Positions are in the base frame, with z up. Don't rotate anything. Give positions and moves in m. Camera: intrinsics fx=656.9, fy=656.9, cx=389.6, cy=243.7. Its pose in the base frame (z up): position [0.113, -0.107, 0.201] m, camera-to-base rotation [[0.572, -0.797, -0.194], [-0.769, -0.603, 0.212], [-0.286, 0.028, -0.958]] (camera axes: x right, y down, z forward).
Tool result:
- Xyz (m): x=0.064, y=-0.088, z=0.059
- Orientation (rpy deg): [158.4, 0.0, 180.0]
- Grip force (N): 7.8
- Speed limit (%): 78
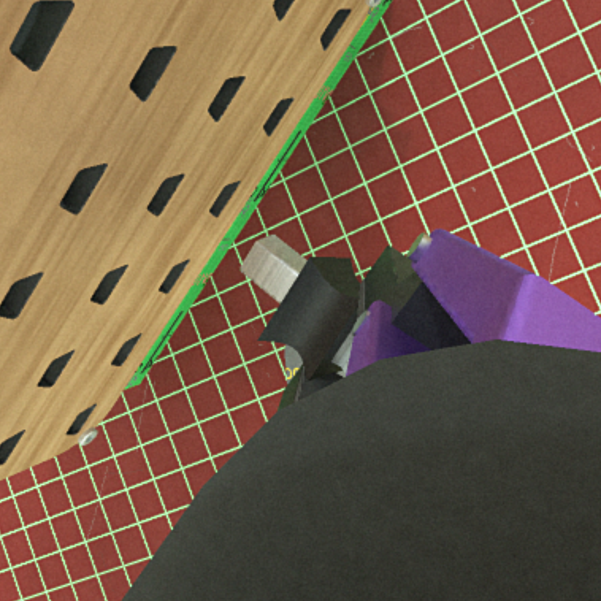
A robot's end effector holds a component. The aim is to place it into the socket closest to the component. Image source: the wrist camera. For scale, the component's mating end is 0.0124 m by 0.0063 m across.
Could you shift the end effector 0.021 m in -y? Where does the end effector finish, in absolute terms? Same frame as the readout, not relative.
x=0.064, y=-0.109, z=0.059

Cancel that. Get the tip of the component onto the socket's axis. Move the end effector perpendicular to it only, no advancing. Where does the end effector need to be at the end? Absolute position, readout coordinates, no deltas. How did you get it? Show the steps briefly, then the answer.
Now at x=0.064, y=-0.088, z=0.059
Move by x=-0.002, y=0.000, z=0.003
x: 0.064 - 0.002 = 0.062
y: -0.088 + 0.000 = -0.088
z: 0.059 + 0.003 = 0.062
Answer: x=0.062, y=-0.088, z=0.062

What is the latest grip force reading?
7.8 N
